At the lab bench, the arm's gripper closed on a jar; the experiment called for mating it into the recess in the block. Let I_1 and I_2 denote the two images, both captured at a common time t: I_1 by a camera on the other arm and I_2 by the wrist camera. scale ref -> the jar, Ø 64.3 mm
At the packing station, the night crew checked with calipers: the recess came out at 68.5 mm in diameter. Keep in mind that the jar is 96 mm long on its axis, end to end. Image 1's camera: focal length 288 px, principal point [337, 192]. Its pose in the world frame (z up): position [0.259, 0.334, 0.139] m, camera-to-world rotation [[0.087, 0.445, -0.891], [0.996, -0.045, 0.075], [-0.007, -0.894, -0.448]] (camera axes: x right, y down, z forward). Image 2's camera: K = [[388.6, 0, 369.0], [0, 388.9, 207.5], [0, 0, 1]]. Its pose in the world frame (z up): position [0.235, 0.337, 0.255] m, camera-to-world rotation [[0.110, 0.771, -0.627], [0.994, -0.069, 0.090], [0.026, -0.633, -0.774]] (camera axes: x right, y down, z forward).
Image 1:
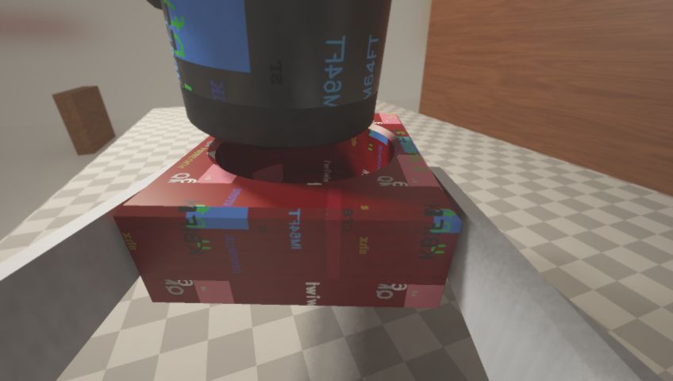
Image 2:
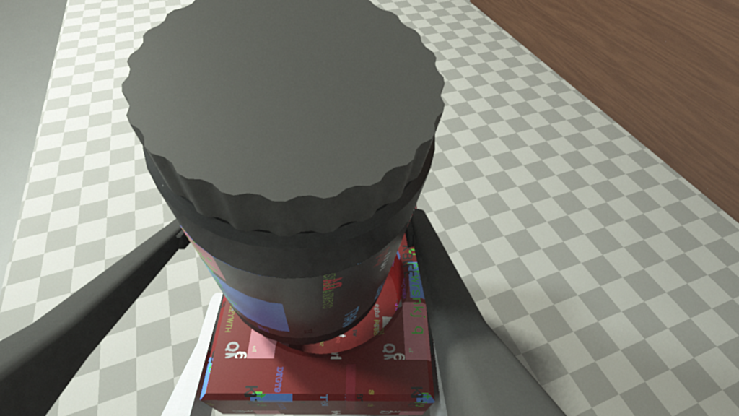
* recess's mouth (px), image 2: [326, 271]
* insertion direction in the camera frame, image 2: [-0.04, 0.59, 0.81]

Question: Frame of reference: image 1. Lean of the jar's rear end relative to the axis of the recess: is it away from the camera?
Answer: no

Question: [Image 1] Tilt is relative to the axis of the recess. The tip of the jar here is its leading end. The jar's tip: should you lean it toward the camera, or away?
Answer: toward
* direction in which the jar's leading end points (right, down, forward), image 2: [-0.11, 0.52, 0.85]

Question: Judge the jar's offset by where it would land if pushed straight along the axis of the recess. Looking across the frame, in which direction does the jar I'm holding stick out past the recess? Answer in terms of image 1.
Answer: To the left.

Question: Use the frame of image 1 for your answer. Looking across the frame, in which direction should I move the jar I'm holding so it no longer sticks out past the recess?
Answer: To the right.
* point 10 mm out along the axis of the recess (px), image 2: [324, 260]
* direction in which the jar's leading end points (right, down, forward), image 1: [-0.07, 0.82, 0.57]

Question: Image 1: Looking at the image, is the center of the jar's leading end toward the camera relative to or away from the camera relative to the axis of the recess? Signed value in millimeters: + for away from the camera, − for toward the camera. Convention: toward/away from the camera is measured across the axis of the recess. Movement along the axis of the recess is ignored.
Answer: -1.2

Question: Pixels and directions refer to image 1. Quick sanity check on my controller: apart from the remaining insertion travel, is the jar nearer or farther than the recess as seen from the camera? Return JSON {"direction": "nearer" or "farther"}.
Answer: {"direction": "nearer"}
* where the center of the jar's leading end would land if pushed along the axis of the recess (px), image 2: [308, 276]
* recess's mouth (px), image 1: [307, 140]
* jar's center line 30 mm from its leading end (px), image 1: [282, 17]
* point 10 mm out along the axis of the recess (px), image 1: [305, 114]

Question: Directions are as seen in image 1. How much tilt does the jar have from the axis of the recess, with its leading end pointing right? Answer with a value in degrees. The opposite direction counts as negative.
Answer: -3
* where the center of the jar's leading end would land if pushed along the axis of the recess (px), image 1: [287, 141]
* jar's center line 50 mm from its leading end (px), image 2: [302, 197]
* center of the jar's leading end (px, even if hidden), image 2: [306, 264]
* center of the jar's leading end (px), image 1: [285, 113]

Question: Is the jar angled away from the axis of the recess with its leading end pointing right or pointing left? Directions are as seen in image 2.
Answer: left

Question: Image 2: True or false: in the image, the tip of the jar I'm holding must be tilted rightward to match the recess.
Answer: True
